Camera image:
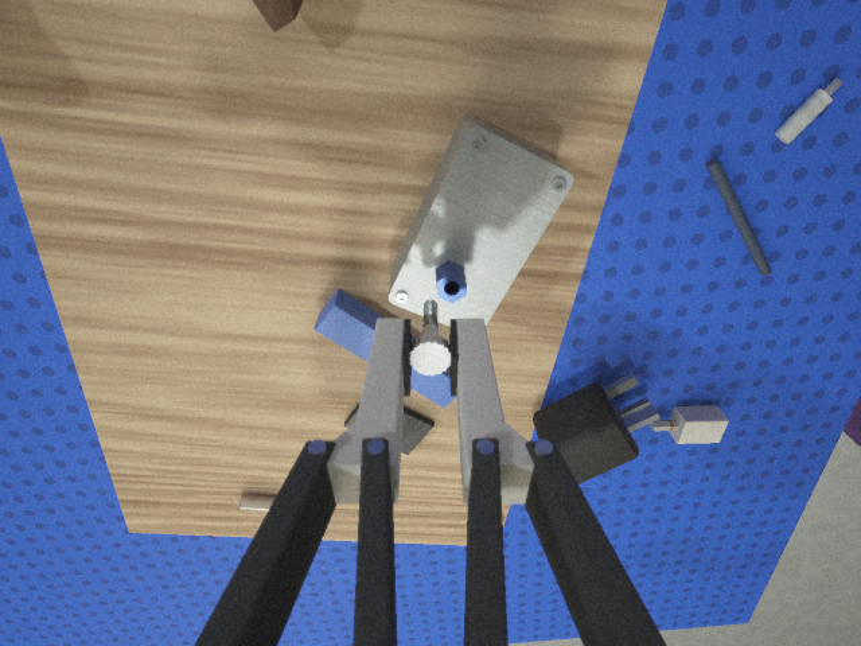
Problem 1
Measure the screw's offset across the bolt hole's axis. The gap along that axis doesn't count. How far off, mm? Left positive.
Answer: 9.5 mm
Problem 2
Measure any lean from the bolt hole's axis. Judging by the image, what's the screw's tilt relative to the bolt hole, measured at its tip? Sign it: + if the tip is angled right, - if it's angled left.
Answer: 2.4°
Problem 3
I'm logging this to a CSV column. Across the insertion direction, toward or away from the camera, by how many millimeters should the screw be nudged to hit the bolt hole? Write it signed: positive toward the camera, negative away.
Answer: 1.8
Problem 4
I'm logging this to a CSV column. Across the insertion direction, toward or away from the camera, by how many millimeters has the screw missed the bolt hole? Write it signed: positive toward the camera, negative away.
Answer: -1.8
